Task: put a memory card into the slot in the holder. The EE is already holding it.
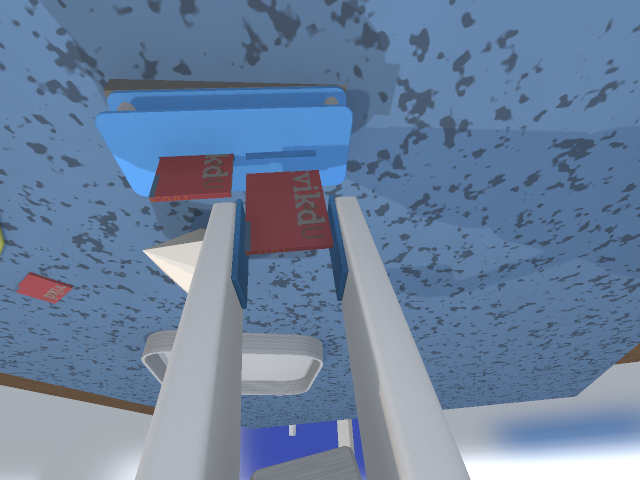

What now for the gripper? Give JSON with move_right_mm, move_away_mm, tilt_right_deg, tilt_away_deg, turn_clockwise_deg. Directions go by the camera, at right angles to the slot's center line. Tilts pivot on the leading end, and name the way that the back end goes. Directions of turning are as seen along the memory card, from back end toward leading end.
{"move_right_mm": 0.0, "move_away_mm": 0.0, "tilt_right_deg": 0, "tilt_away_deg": 0, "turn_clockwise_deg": 0}
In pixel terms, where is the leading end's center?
(283, 173)
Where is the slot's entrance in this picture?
(281, 155)
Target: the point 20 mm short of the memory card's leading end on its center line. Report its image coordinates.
(287, 217)
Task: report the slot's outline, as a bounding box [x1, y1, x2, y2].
[245, 150, 315, 159]
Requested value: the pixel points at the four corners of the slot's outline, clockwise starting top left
(245, 153), (315, 150), (315, 156), (246, 159)
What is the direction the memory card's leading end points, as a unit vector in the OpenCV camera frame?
[-0.13, -0.78, 0.61]
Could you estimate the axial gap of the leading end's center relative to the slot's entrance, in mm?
10.4
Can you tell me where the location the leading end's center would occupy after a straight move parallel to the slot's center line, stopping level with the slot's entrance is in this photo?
(281, 155)
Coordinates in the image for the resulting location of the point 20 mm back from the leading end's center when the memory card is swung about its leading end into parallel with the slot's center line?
(287, 217)
